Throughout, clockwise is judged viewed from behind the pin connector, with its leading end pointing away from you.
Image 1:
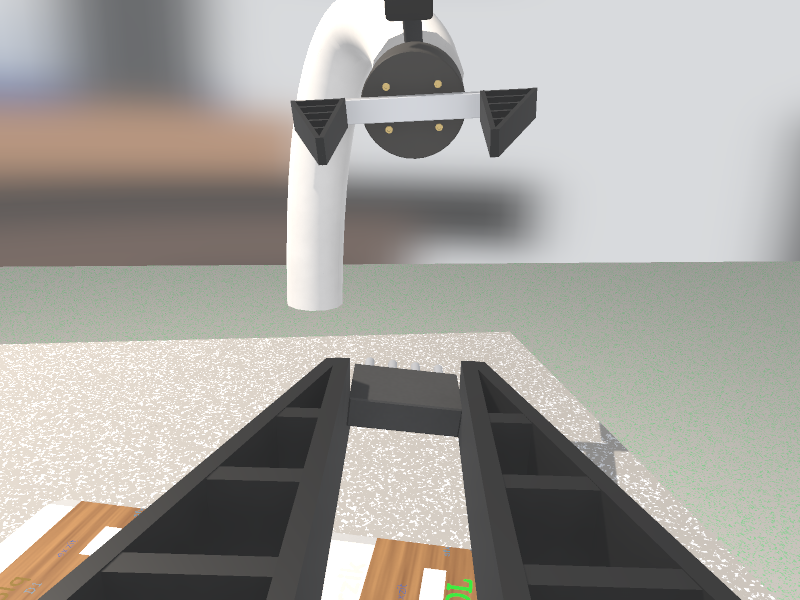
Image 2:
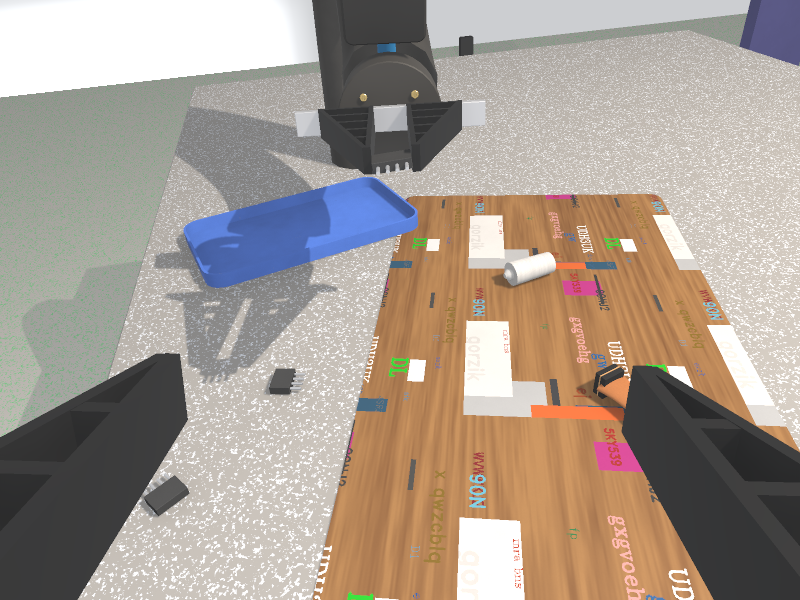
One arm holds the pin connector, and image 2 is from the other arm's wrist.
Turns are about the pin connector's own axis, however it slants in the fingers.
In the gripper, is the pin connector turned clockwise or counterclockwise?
clockwise
